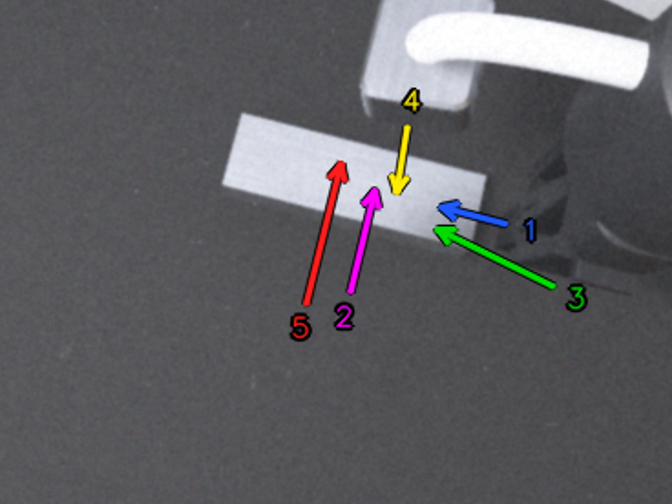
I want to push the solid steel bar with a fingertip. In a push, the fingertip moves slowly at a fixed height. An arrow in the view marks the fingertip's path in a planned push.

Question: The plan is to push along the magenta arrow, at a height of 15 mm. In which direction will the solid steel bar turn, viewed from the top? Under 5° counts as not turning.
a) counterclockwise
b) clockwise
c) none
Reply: a
